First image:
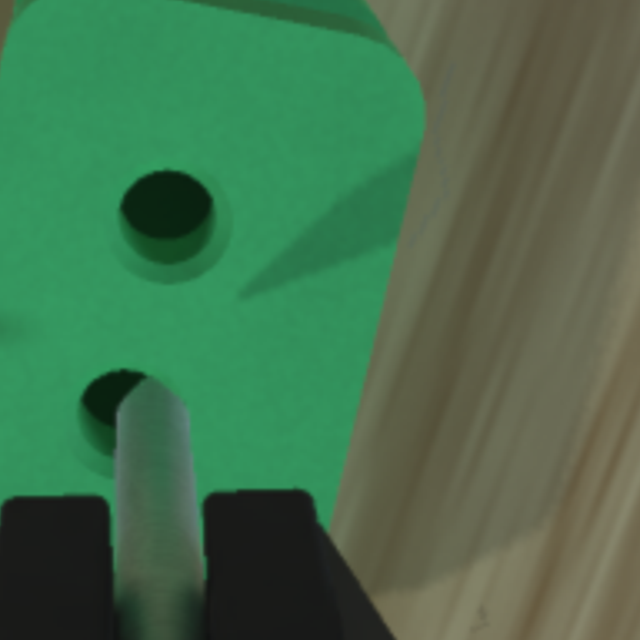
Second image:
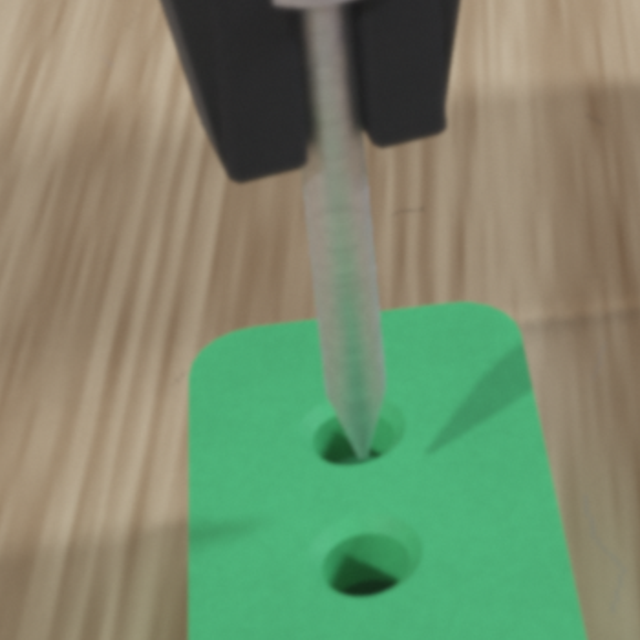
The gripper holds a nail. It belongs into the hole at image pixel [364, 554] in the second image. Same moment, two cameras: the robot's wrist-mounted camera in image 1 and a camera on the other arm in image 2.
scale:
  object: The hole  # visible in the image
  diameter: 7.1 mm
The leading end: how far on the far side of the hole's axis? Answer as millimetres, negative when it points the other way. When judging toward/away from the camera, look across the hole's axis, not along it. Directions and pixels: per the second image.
+5.8

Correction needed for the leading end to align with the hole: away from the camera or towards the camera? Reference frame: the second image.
Towards

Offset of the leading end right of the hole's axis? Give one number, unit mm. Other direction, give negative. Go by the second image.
+0.6

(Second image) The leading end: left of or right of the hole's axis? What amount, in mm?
0.6 mm right

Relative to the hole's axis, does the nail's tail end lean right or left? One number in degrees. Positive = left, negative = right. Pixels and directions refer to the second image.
0

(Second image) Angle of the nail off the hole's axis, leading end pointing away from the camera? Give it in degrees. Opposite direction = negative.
-1
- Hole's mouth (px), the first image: (125, 421)
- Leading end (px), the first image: (150, 380)
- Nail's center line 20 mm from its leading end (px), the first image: (156, 505)
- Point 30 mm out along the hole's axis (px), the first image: (128, 636)
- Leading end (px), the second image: (363, 456)
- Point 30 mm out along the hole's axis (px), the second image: (336, 265)
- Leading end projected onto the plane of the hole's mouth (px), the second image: (367, 505)
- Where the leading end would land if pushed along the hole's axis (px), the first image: (149, 350)

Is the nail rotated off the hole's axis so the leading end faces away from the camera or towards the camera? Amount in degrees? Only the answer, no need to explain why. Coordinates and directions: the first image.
1° away
